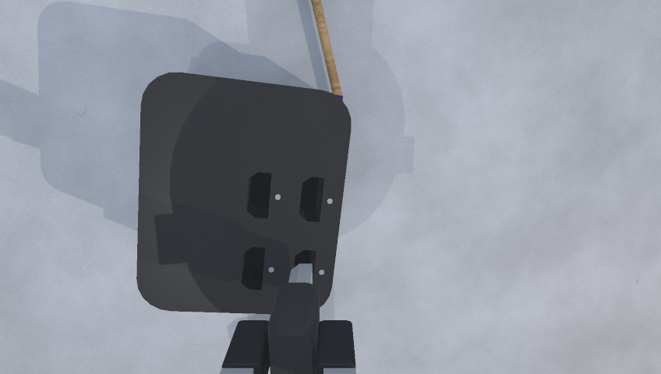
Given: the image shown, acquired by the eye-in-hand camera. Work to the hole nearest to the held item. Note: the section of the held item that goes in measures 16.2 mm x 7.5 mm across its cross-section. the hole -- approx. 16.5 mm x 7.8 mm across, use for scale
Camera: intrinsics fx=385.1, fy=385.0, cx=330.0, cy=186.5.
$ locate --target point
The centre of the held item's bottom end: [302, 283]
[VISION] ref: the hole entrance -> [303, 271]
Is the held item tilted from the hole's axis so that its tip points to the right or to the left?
Right
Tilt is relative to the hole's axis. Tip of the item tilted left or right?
Right
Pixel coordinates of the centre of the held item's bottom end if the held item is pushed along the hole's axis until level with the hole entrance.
[300, 275]
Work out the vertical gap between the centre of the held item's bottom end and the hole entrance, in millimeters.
7.6
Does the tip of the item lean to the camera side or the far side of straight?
It leans to the camera side, by 4.2°.
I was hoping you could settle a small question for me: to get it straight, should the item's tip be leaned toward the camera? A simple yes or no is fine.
No
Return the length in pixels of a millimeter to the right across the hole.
2.7
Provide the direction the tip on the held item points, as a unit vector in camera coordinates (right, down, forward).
[0.00, -0.29, 0.96]
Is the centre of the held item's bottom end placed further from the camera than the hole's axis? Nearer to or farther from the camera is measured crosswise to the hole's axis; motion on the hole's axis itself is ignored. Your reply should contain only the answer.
Yes
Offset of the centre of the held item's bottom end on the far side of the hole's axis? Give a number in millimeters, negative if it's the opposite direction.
1.3
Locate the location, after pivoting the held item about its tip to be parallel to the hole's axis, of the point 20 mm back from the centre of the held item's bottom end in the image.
[306, 312]
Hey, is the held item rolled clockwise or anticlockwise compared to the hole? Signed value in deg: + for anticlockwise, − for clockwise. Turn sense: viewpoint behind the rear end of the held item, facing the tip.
6.9
